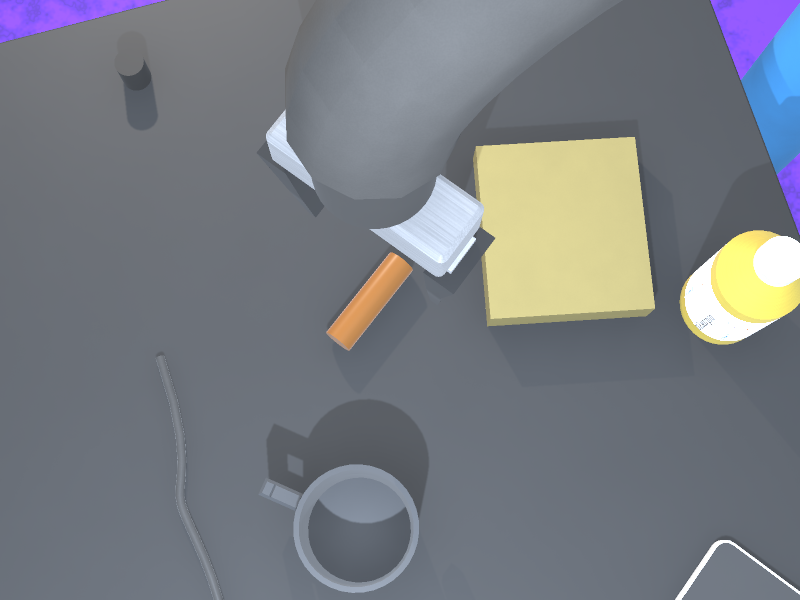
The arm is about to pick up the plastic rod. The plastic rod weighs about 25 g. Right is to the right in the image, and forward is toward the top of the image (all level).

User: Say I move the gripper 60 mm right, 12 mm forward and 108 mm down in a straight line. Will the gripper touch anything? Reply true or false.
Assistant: true
